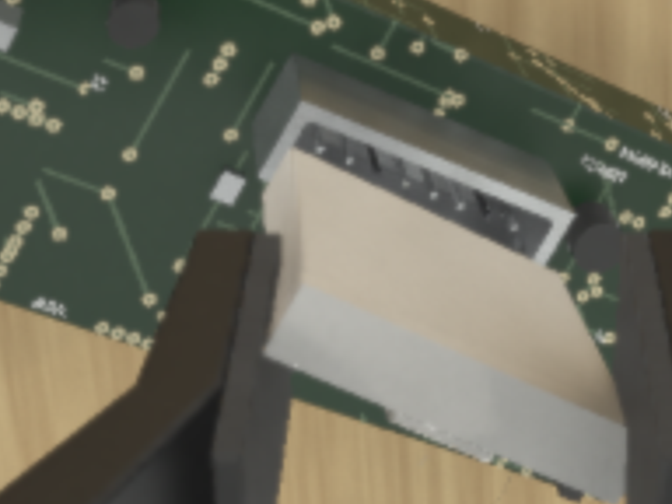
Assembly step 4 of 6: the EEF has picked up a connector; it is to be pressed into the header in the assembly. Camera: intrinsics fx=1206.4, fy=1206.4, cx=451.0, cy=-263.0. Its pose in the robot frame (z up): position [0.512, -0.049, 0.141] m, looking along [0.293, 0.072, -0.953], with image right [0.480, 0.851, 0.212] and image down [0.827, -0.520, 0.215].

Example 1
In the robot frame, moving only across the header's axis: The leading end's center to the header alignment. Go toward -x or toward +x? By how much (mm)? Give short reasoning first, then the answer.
Move to the right ≈ 2.2 mm, along [0.25, 0.97, 0.00]
Move away from the viewer ≈ 5.2 mm, along [0.97, -0.25, 0.00]
x: 2.2 × 0.25 + 5.2 × 0.97 = 5.6 mm
So: 5.6 mm +x
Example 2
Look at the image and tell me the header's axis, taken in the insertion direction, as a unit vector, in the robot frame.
[0.00, 0.00, -1.00]
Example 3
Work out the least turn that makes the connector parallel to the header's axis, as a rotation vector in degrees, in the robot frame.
[2, 7, 0]
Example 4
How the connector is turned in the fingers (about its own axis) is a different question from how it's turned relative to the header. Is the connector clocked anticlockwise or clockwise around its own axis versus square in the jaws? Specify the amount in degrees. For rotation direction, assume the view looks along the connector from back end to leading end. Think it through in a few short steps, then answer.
Across its leading end, its midline runs from (400, 261) to (429, 211)
Square in the fingers, that would run from (414, 263) to (414, 208)
So it's rolled about 30° clockwise
So: 30° clockwise
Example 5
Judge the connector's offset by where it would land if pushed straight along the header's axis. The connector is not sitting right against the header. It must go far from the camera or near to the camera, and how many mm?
Far from the camera, by 5.2 mm.
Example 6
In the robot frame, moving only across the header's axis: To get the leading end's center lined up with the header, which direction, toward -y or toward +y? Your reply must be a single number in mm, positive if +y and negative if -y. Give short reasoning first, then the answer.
Move to the right ≈ 2.2 mm, along [0.25, 0.97, 0.00]
Move away from the viewer ≈ 5.2 mm, along [0.97, -0.25, 0.00]
y: 2.2 × 0.97 + 5.2 × -0.25 = 0.8 mm
So: 0.8
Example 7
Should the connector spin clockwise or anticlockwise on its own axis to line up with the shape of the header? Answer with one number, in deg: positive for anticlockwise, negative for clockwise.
1
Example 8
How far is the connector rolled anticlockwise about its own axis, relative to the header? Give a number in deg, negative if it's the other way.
-1
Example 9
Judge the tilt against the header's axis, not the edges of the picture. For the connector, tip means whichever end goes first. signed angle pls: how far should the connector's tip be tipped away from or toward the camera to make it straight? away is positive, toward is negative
-7°
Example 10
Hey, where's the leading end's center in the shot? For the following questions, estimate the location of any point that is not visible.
(414, 236)
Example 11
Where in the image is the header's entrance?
(422, 196)
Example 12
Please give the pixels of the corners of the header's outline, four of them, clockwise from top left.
(307, 119), (556, 221), (528, 268), (278, 169)
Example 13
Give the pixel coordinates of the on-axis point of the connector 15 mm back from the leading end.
(437, 309)
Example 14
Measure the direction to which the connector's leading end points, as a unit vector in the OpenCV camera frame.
[-0.19, -0.10, 0.98]
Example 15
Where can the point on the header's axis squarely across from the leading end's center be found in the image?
(444, 265)
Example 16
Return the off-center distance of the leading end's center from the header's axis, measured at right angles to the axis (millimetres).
5.6
